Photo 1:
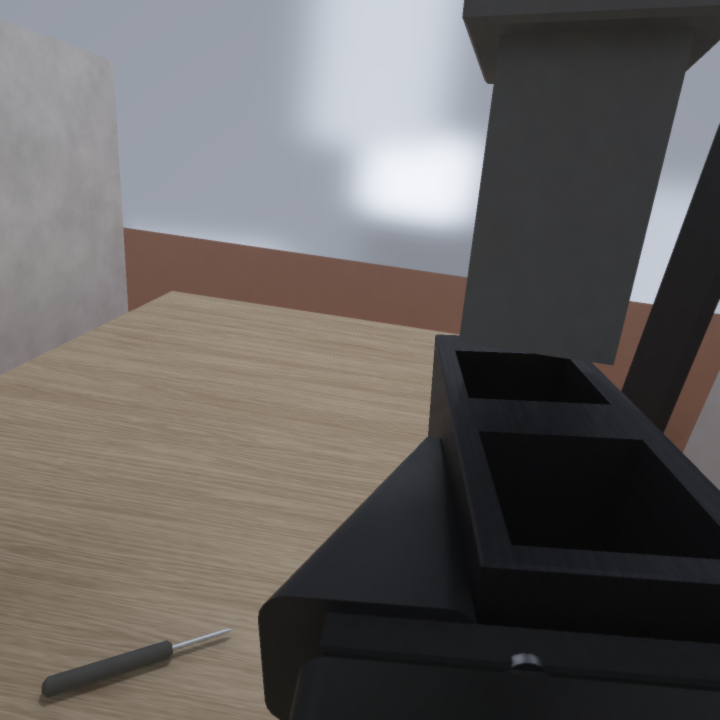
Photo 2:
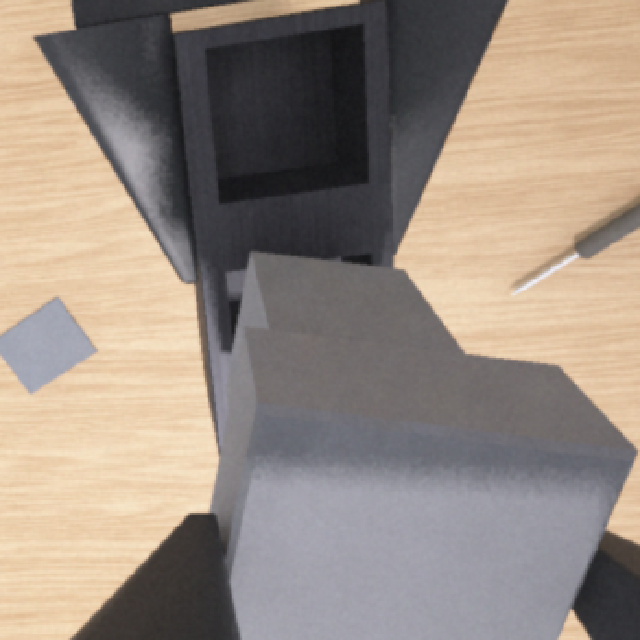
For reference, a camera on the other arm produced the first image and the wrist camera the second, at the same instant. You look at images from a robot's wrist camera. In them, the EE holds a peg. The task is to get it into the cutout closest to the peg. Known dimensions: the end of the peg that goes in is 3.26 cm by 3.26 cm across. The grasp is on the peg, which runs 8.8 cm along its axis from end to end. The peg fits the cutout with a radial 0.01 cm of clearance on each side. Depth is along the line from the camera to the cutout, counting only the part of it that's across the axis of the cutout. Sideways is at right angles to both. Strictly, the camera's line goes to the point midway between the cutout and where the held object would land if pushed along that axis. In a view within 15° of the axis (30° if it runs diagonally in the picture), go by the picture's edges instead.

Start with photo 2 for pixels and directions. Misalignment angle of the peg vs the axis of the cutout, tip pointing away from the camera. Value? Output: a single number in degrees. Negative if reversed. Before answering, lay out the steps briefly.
Tip at [311, 330]
50 mm back along its center line: [350, 440]
If it were straight, that would be at [364, 423]
The difference has a component of 9.7 px away from the camera
At about 5.32 px/mm, that's 9.7 / 5.32 = 1.8 mm
Its back end leans asin(1.8 / 50) = 2° that way, so its tip points toward the camera
Final answer: -2

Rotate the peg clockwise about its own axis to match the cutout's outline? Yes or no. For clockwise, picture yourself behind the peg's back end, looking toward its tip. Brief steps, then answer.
Across its tip, its midline runs from [237, 321] to [385, 340]
Matched to the cutout, that would run from [236, 338] to [387, 322]
So it's rolled about 14° clockwise
Final answer: no

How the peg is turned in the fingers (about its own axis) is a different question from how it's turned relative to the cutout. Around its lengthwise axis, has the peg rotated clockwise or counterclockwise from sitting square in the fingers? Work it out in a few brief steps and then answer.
Across its tip, its midline runs from [237, 321] to [385, 340]
Square in the fingers, that would run from [236, 329] to [387, 332]
So it's rolled about 6° clockwise
Final answer: clockwise

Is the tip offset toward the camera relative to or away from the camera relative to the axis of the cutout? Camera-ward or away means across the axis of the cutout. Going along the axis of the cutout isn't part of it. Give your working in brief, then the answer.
Photo 2: tip at [311, 330], cutout at [302, 330]
Photo 1: tip at [532, 336], cutout at [523, 374]
Let g be the gap along the axis, d the offset away from photo 2's camera, and s the offset to the right in photo 2
s ≈ 1.7 mm
In photo 2 it looks 0.9 mm out along the axis: 0.35 g + 0.94 d - 0.01 s = 0.9
In photo 1 it looks 9.7 mm out along the axis: 0.93 g + 0.29 d - 0.23 s = 9.7
Solving: g = 11.9 mm, d = -3.5 mm
Final answer: toward
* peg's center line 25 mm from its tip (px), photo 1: [551, 233]
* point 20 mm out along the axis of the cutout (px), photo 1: [533, 301]
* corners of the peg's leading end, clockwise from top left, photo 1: [474, 315], [595, 331], [613, 365], [458, 342]
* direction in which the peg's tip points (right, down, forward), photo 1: [-0.07, 0.95, 0.31]
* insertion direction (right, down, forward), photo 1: [-0.01, 0.93, 0.37]
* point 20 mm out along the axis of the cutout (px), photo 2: [318, 359]
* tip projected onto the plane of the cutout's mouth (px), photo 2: [302, 315]
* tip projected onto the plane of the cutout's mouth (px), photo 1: [525, 379]

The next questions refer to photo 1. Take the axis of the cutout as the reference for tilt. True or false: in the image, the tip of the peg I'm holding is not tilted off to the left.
False

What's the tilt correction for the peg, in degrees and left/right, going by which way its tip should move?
2° right

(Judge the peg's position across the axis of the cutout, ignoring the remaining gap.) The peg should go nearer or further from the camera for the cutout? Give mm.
Further, 3.8 mm.

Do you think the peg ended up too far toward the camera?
Yes

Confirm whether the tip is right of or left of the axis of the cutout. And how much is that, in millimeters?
0.9 mm right
